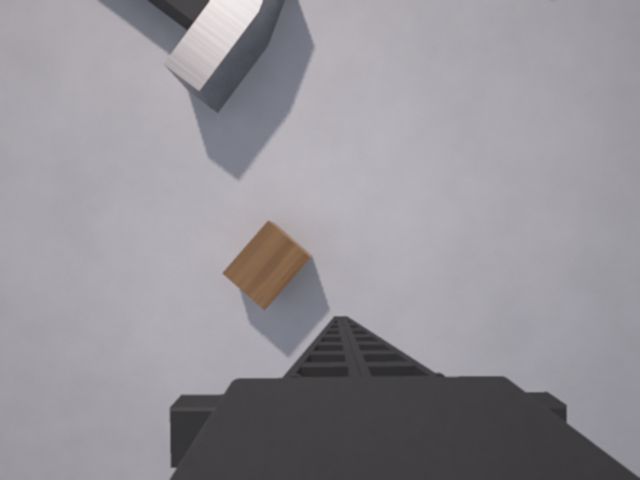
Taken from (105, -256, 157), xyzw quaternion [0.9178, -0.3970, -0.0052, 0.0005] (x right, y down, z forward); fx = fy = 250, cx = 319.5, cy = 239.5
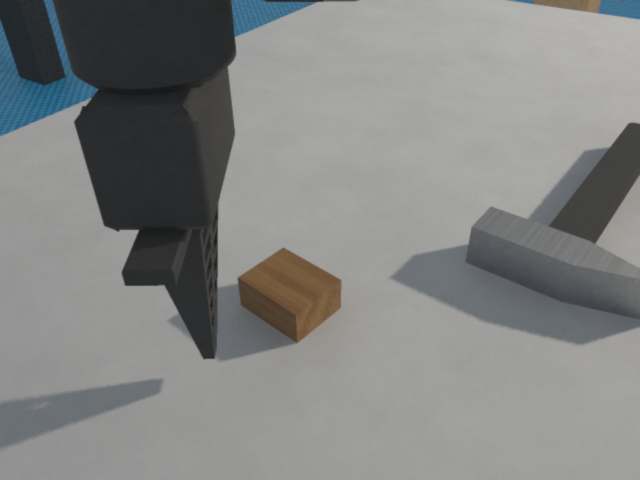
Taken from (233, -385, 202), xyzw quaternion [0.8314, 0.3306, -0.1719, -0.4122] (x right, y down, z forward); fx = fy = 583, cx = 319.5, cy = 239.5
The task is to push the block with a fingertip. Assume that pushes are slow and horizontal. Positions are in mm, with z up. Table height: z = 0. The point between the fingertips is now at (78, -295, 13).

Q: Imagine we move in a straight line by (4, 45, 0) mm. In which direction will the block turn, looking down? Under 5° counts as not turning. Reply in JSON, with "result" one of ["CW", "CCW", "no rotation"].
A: {"result": "CCW"}
